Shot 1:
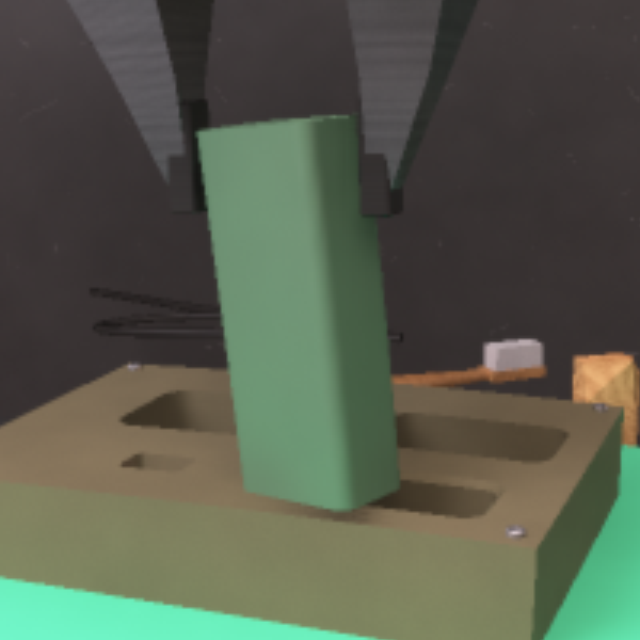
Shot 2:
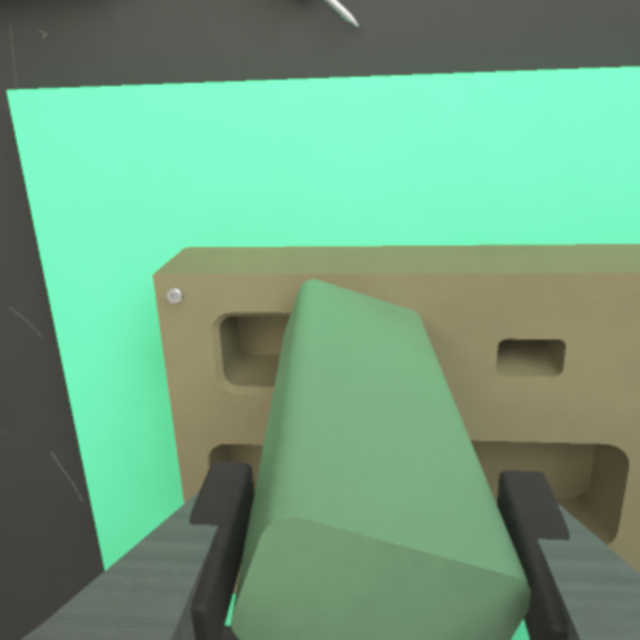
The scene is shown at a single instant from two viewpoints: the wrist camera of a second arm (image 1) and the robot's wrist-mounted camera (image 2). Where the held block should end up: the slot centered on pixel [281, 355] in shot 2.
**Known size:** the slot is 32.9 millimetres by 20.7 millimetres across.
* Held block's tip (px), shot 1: (321, 487)
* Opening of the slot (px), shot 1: (415, 491)
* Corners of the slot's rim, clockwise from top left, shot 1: (326, 498), (360, 468), (501, 485), (476, 517)
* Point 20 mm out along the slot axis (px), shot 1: (415, 401)
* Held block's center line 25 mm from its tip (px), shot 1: (309, 373)
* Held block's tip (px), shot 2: (352, 329)
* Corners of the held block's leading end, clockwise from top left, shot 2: (303, 275), (425, 313), (397, 380), (280, 344)
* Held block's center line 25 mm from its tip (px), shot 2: (356, 380)
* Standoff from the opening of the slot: 1.4 mm
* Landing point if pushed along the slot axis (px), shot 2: (352, 327)
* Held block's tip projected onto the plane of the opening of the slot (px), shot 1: (321, 493)
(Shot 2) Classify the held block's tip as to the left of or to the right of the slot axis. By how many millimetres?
16.2 mm right
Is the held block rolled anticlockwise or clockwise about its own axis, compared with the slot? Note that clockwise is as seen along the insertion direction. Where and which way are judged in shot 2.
Clockwise
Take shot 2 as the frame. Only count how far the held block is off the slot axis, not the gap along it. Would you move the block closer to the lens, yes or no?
No
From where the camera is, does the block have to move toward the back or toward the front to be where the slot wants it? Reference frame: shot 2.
back
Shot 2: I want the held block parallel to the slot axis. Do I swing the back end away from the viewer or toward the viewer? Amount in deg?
1° away
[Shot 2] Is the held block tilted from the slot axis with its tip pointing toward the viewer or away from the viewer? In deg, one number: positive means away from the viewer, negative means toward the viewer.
+1
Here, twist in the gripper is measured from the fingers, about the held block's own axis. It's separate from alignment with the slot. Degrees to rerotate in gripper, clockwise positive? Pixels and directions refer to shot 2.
-20°
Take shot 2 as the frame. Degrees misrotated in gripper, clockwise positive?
+20°
